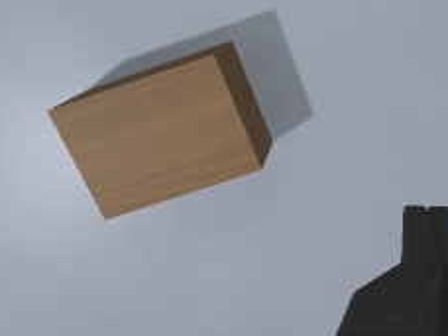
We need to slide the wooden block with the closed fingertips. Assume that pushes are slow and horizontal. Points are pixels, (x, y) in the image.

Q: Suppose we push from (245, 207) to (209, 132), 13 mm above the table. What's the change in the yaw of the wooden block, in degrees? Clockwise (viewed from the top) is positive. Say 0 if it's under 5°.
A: -29
